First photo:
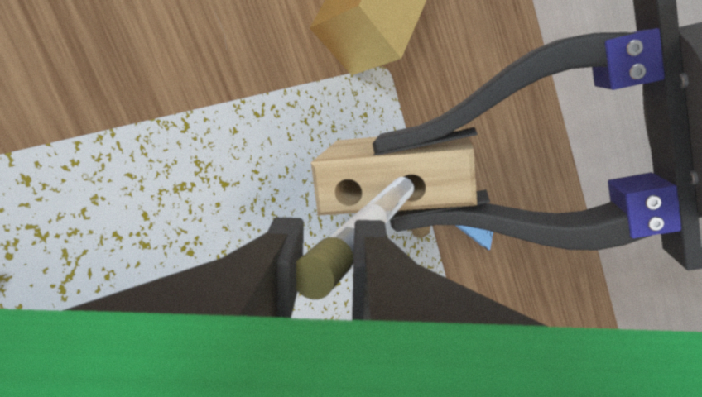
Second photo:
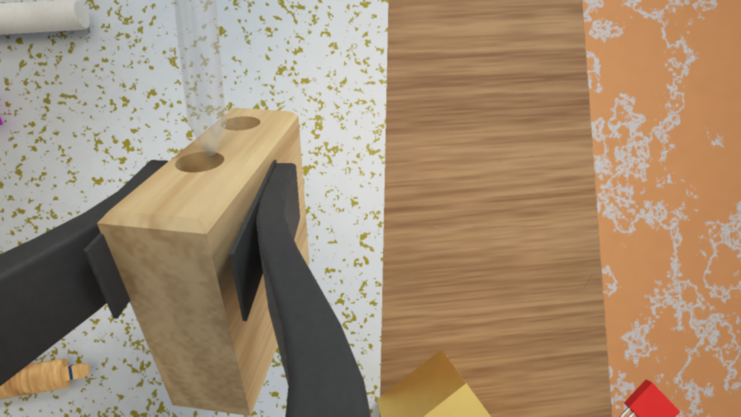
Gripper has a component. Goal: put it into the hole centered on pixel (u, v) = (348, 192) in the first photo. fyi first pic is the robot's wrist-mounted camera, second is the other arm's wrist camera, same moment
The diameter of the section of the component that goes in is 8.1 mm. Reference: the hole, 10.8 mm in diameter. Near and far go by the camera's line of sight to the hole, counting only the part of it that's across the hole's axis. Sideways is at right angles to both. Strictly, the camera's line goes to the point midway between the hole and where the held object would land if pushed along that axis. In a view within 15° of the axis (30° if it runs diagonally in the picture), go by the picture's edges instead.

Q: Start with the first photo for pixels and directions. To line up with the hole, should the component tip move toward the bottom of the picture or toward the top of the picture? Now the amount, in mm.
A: 4.4 mm down
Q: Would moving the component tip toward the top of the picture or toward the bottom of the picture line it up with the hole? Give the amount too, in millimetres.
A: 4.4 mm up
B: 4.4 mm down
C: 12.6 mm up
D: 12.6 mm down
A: B
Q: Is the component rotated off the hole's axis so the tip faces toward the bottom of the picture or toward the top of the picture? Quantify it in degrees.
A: 0.5° down
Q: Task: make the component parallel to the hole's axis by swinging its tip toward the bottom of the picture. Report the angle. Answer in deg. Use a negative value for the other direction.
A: -0.5
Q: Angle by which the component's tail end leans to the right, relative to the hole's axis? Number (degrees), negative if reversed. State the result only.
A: -9.0
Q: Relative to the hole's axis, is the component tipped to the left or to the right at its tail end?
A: Left
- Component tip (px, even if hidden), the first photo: (406, 184)
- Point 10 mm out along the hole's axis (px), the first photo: (344, 198)
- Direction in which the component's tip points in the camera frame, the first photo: [0.30, -0.23, 0.93]
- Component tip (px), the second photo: (210, 154)
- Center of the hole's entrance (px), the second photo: (240, 123)
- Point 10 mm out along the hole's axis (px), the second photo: (235, 87)
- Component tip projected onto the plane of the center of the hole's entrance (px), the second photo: (211, 159)
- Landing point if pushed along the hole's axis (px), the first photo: (406, 183)
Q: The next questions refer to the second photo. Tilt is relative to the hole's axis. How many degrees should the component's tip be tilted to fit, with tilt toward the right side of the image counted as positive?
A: 5.4°
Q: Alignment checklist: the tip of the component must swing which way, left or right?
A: right
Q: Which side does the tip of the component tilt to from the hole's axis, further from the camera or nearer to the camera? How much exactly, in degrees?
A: 7.2° nearer
